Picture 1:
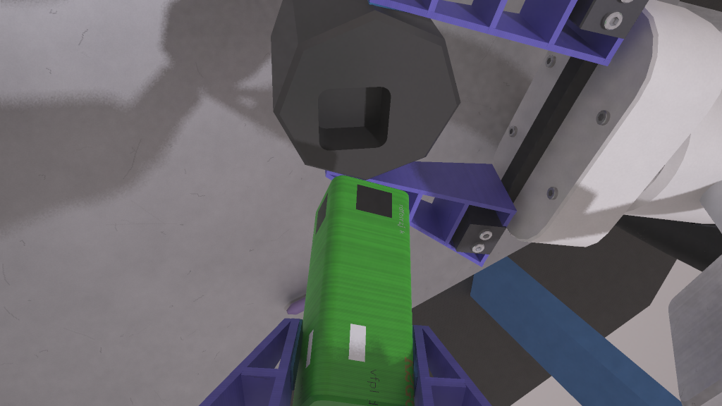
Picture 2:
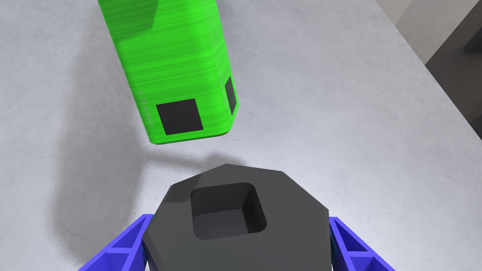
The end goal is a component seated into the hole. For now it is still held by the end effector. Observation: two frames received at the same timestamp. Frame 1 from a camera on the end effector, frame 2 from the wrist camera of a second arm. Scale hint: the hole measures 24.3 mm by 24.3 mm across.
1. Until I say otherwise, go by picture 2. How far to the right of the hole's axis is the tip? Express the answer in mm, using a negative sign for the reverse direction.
-8.1
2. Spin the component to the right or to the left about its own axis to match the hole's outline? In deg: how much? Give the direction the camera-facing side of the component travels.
right, 17 degrees
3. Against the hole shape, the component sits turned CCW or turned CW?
CW
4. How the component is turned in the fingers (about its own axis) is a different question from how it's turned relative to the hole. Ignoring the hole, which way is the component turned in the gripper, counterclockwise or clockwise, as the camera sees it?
It's turned clockwise in the gripper.
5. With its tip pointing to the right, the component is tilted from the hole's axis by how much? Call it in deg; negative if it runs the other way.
+12
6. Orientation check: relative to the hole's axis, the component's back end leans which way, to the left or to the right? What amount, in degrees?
left, 12 degrees
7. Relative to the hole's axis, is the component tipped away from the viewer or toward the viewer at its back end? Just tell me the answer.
away
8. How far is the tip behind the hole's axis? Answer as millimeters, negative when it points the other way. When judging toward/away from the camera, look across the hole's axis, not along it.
+1.8
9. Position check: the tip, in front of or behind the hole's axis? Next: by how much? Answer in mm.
behind, 1.8 mm
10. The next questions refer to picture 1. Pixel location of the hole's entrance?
[354, 120]
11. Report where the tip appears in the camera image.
[360, 203]
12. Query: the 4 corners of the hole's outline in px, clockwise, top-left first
[317, 89], [391, 86], [386, 147], [319, 151]
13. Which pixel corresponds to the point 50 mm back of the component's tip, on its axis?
[352, 374]
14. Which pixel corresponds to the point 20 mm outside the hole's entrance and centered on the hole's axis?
[363, 154]
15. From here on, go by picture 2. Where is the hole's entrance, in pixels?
[226, 208]
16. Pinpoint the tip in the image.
[198, 124]
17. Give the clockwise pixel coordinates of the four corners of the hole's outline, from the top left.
[189, 188], [252, 181], [269, 230], [194, 241]
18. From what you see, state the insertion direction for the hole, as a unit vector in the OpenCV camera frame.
[-0.02, 0.84, 0.55]
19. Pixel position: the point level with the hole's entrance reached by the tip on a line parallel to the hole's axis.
[203, 205]
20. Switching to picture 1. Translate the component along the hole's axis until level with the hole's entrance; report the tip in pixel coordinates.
[346, 139]
